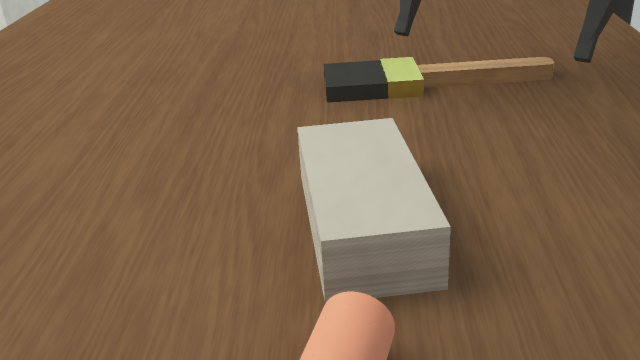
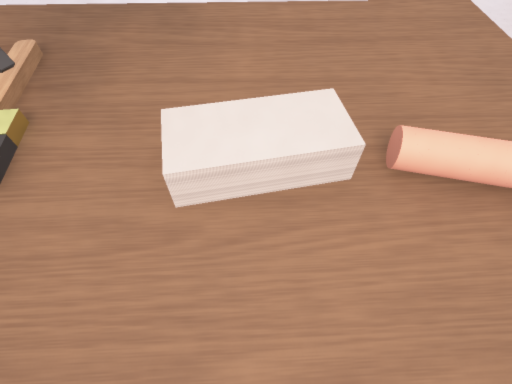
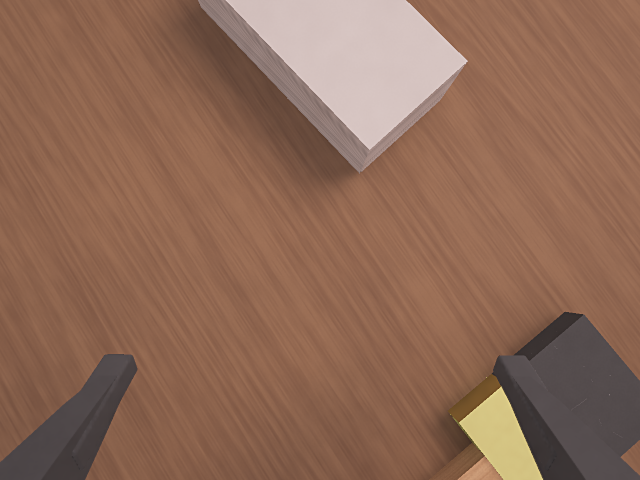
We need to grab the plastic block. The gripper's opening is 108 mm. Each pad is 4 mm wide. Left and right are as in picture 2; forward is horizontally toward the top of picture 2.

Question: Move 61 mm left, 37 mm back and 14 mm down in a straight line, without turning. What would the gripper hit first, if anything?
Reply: Nothing
